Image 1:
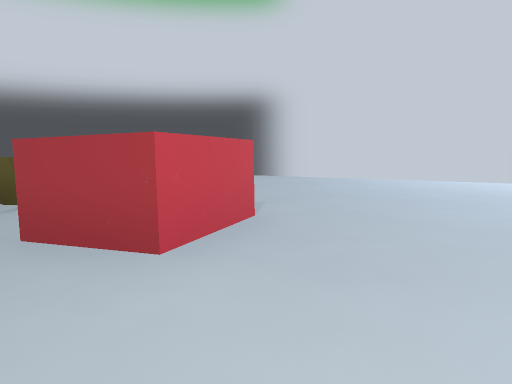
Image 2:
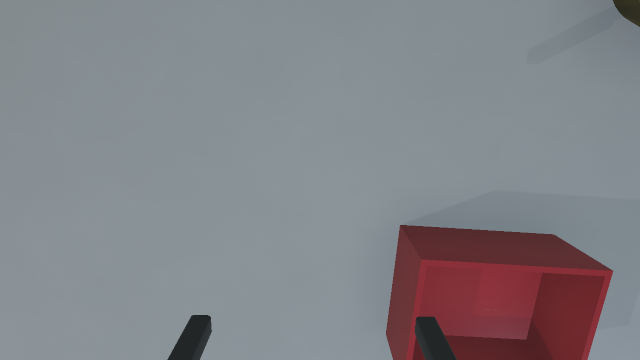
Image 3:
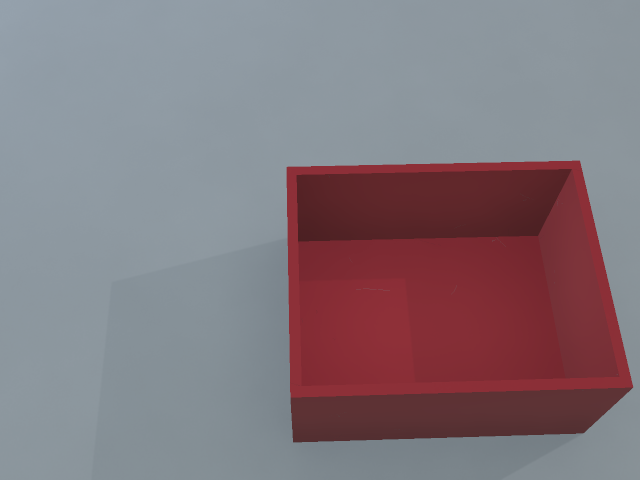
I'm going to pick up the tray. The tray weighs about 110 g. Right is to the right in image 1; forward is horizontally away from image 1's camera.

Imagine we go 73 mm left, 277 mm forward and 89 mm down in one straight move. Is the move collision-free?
Yes.
